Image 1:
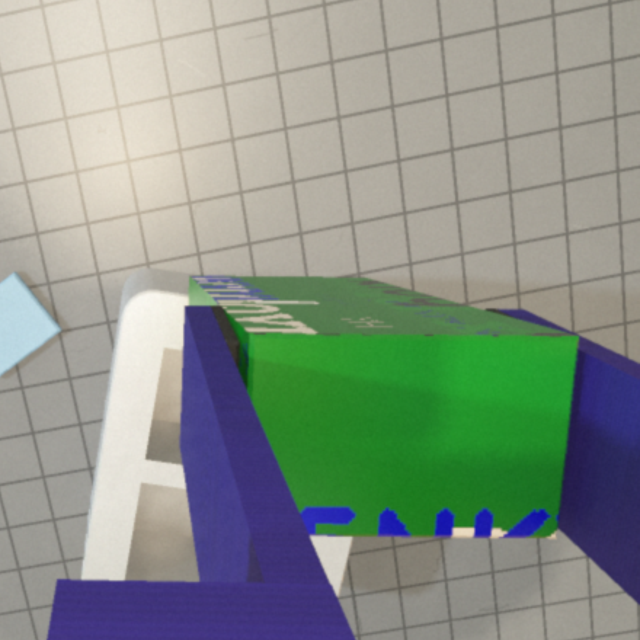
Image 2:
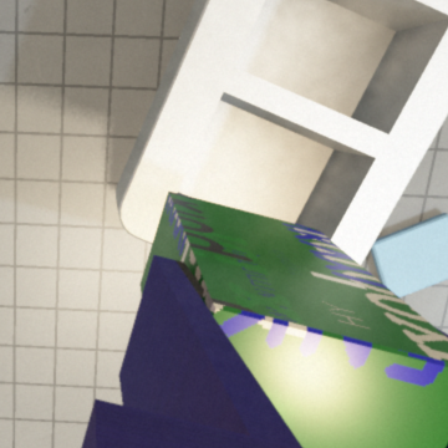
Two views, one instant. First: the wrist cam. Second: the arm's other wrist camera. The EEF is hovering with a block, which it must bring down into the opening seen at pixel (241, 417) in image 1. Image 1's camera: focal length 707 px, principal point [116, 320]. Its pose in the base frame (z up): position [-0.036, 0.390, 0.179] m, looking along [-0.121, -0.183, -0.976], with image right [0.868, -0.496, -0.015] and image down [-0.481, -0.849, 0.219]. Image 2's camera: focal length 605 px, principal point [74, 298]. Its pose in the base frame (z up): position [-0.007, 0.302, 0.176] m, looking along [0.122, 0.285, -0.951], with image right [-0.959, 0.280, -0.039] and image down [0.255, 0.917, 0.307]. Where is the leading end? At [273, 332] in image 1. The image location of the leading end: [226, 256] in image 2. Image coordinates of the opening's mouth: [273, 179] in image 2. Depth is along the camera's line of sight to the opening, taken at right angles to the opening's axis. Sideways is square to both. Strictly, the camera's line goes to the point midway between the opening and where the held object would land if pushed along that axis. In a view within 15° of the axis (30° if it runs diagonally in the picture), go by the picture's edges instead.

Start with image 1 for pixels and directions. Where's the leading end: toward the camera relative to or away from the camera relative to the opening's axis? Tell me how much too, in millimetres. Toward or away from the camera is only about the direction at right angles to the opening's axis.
13.9 mm toward
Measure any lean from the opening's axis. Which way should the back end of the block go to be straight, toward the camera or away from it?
Away from the camera, by 3°.
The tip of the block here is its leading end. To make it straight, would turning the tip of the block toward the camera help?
Yes
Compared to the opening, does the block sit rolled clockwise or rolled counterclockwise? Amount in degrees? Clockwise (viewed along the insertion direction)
8° counterclockwise
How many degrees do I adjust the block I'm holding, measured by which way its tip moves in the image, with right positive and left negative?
2°
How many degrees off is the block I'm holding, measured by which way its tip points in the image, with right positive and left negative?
-2°
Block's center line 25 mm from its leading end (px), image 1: [304, 356]
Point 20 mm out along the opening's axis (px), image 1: [257, 454]
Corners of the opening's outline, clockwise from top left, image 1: [163, 347], [340, 373], [315, 484], [144, 459]
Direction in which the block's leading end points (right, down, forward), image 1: [0.01, -0.15, 0.99]
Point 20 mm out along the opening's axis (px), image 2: [300, 191]
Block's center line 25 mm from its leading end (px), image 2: [247, 294]
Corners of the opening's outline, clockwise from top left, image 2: [223, 91], [376, 158], [319, 260], [174, 199]
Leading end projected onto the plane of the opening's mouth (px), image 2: [224, 254]
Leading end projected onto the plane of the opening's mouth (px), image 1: [270, 329]
